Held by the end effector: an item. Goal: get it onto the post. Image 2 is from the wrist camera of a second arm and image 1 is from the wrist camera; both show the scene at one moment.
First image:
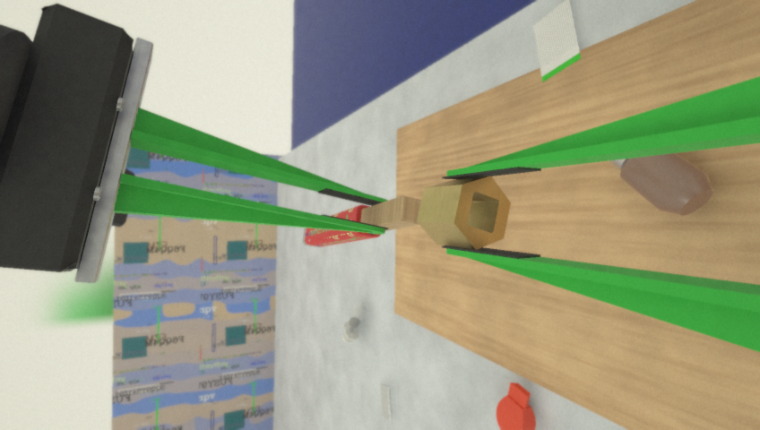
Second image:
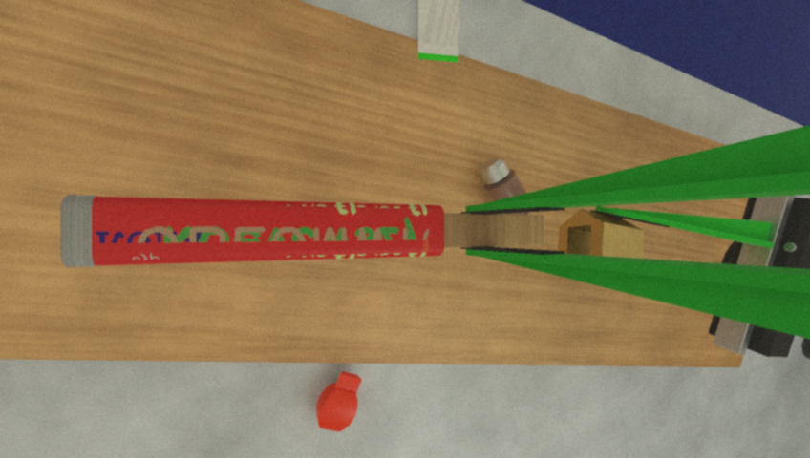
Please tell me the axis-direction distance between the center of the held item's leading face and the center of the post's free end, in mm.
24.8 mm
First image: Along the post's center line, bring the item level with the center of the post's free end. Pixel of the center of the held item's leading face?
(412, 219)
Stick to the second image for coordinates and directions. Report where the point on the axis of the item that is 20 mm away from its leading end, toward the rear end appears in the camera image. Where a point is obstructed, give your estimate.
(610, 246)
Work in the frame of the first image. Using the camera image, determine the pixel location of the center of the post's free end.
(412, 209)
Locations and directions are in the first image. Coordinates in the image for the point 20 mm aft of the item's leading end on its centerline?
(474, 212)
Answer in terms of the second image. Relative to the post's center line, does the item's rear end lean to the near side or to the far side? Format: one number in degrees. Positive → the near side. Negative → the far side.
-1
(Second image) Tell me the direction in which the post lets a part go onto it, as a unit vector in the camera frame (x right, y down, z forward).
[-0.92, 0.00, -0.38]
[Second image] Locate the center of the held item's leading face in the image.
(578, 240)
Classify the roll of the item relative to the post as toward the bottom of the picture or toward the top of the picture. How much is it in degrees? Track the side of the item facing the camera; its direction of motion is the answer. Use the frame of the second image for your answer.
Up, 4°
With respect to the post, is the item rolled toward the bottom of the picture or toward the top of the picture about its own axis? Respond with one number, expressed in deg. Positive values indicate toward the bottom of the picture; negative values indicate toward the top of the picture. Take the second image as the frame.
-4
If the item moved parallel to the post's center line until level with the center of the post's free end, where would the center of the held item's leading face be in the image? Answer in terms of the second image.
(534, 241)
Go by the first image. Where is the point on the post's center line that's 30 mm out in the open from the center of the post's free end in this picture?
(450, 199)
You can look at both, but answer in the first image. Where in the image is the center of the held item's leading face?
(443, 212)
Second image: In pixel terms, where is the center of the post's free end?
(535, 230)
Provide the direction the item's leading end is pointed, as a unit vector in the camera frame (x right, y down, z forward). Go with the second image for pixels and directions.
[-0.91, -0.14, -0.39]
